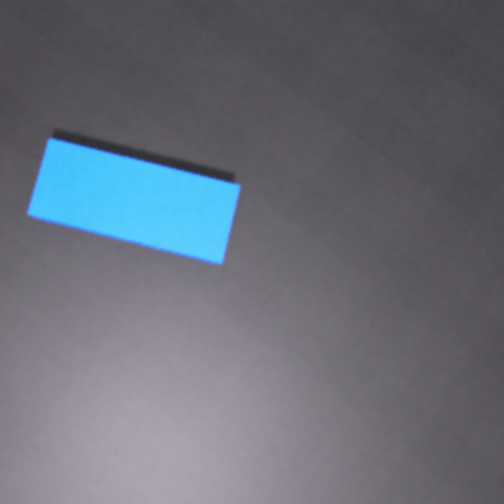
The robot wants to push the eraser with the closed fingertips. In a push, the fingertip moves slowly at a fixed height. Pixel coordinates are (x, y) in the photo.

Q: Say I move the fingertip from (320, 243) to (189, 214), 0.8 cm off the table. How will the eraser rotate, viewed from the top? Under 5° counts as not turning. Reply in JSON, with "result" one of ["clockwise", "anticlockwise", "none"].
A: {"result": "none"}
